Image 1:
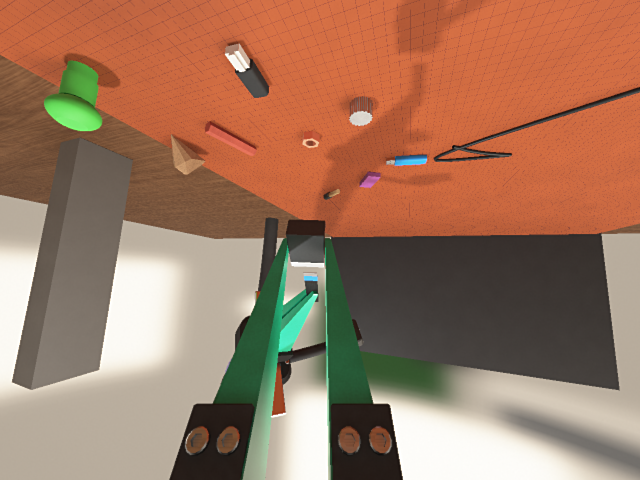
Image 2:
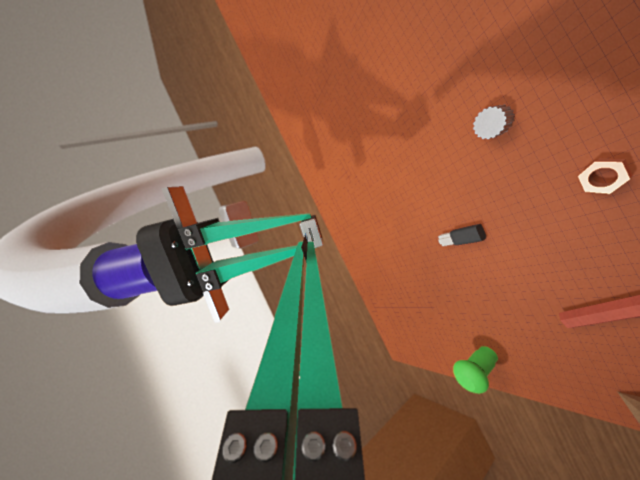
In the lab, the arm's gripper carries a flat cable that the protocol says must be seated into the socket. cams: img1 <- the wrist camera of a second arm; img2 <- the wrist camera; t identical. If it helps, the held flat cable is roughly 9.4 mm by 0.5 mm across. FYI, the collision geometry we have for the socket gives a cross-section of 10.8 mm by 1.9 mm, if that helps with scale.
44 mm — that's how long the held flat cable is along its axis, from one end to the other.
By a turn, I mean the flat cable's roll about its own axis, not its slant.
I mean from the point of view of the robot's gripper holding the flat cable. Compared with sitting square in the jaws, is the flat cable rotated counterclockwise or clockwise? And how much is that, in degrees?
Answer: Counterclockwise, 16°

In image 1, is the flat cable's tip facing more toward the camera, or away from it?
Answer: Toward

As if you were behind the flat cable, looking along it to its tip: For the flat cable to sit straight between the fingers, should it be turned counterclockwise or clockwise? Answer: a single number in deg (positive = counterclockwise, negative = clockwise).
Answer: -16

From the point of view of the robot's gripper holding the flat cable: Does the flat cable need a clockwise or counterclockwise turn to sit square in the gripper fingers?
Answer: Clockwise

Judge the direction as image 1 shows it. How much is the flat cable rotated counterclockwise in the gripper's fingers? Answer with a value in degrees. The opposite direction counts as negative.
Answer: -16
